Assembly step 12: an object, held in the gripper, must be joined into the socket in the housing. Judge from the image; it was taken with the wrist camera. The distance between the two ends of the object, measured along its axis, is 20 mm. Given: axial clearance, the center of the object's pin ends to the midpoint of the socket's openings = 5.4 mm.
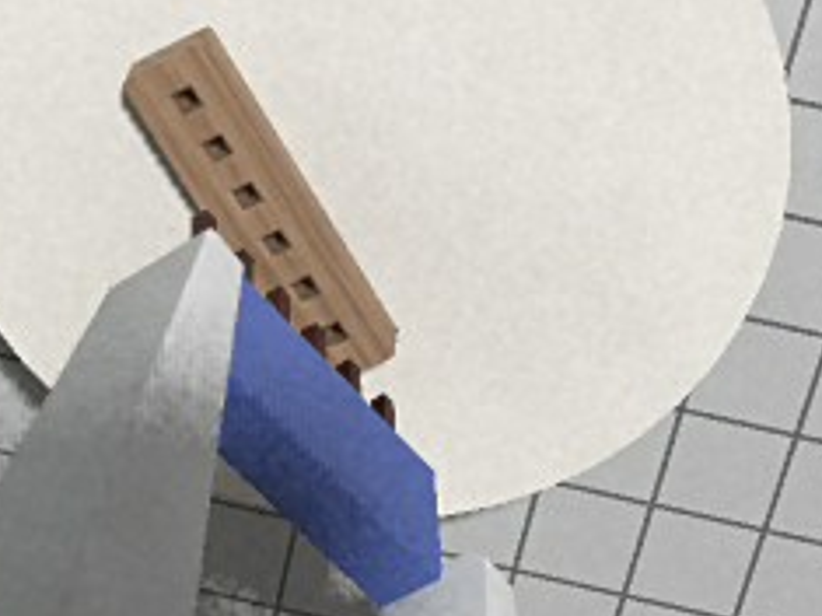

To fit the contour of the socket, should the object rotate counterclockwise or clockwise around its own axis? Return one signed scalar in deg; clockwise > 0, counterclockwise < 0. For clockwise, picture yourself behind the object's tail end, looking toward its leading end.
+6
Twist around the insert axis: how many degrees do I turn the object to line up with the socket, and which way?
6°, clockwise
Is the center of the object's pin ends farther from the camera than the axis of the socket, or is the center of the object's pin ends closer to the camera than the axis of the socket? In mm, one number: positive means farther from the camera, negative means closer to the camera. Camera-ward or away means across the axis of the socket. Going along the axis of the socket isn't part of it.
+4.8
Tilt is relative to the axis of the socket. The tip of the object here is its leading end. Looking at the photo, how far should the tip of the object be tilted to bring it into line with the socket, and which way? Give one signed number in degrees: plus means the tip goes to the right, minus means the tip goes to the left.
9°
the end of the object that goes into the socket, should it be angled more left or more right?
right
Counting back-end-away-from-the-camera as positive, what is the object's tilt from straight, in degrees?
10 degrees
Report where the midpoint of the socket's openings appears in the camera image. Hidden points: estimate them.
(261, 222)
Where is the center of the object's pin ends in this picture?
(296, 313)
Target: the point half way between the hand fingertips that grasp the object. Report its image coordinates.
(317, 433)
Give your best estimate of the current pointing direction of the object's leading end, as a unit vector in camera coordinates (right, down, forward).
[0.01, -0.55, 0.83]
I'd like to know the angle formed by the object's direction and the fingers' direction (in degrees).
9°
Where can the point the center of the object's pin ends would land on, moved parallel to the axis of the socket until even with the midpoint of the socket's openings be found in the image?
(303, 283)
